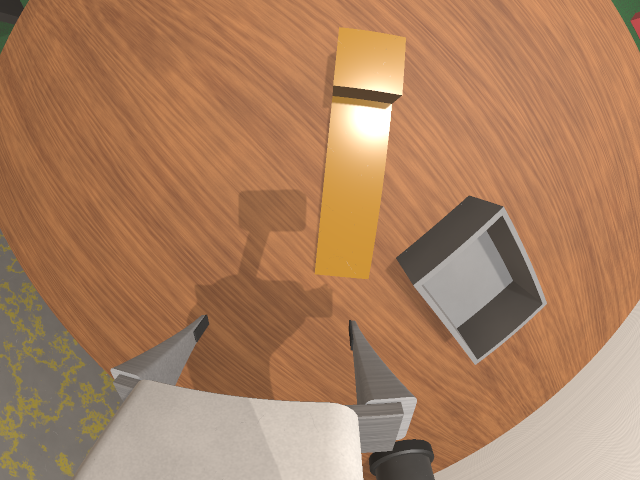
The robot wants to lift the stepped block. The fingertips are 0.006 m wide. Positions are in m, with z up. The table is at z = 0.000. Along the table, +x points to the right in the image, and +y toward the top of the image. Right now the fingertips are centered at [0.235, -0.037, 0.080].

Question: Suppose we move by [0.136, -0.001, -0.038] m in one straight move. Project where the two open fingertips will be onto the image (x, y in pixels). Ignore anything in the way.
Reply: [431, 292] and [519, 286]

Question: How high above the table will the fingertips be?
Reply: 0.042 m

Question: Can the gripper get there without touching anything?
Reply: No

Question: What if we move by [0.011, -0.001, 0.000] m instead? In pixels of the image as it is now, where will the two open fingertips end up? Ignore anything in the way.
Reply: [226, 322] and [369, 326]

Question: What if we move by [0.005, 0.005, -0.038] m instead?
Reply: [234, 283] and [352, 285]

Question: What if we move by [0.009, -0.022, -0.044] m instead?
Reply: [247, 313] and [355, 315]

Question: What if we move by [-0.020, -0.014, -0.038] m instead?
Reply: [206, 305] and [314, 309]
